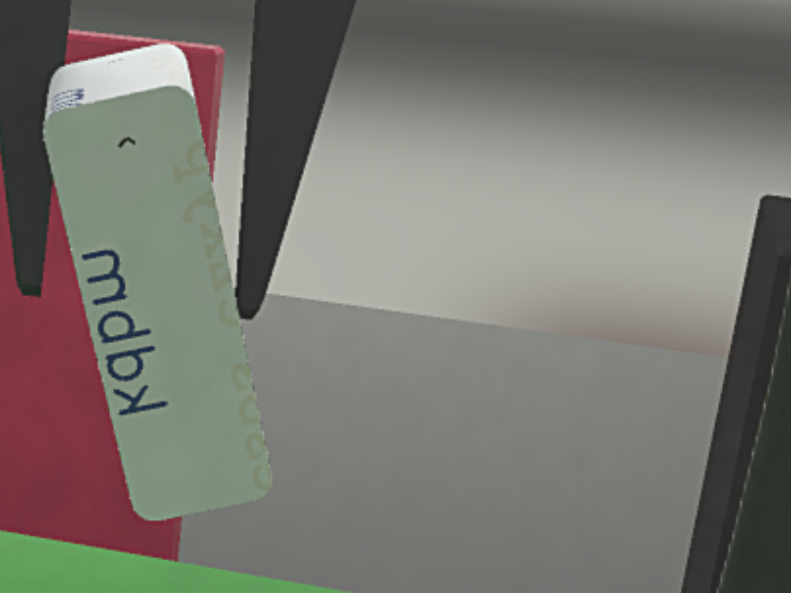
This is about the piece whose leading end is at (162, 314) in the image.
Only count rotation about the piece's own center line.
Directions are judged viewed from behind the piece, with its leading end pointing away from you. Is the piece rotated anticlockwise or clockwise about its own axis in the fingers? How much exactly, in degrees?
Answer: Clockwise, 19°
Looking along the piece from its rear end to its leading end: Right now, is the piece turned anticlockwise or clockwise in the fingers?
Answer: Clockwise
